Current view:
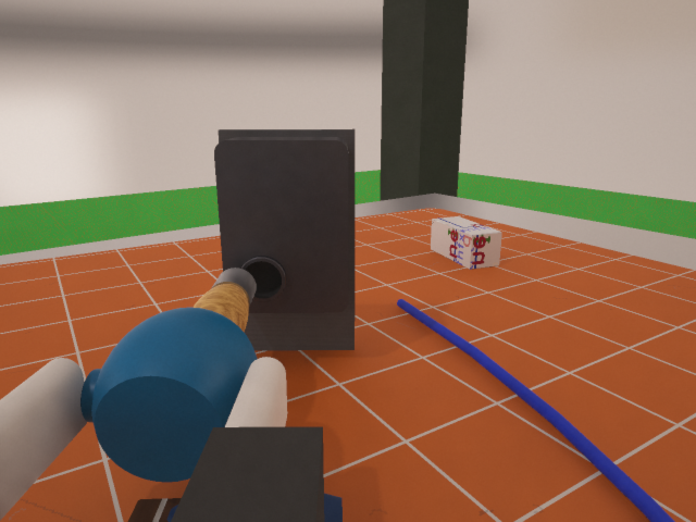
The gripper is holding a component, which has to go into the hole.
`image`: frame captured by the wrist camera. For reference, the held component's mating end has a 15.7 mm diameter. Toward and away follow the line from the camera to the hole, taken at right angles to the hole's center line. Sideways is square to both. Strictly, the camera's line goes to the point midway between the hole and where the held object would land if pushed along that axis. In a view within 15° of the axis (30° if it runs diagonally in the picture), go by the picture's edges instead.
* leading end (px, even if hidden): (236, 285)
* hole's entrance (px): (262, 280)
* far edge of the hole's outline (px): (253, 296)
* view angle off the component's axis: 25 deg
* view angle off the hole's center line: 21 deg
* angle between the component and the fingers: 6 deg
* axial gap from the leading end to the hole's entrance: 3.7 mm
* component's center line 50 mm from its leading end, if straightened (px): (203, 340)
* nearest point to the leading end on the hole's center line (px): (260, 283)
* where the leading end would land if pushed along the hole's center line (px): (238, 282)
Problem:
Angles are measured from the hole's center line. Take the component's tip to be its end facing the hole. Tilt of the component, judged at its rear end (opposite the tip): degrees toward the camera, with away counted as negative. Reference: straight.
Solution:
-3°
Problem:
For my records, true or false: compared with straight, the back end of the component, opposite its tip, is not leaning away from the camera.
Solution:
False
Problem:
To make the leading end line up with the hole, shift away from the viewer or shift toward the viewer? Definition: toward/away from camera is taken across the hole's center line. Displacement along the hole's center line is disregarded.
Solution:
toward
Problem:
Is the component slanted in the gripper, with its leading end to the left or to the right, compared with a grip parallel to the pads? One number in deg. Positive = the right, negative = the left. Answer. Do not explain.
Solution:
0
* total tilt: 3 deg
